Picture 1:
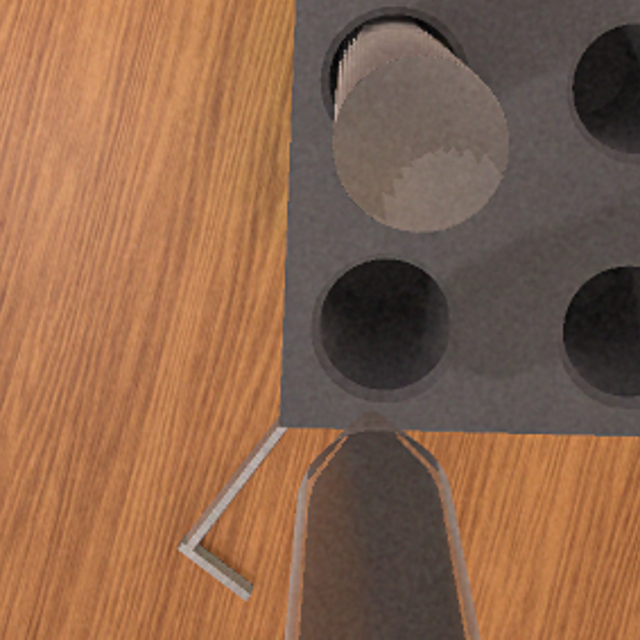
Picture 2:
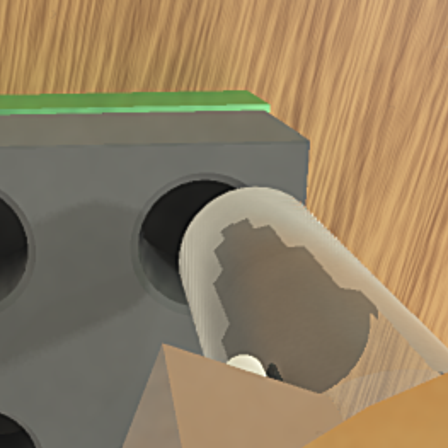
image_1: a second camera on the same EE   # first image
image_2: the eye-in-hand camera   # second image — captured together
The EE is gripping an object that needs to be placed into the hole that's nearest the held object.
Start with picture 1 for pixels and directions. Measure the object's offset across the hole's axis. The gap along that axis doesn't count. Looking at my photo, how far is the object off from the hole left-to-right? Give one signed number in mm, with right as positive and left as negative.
-5.1 mm

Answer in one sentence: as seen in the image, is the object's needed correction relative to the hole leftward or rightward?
Its needed correction is rightward.

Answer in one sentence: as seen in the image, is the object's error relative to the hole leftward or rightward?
Its error is leftward.

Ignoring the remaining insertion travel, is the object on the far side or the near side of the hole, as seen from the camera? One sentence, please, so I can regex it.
It is on the far side.
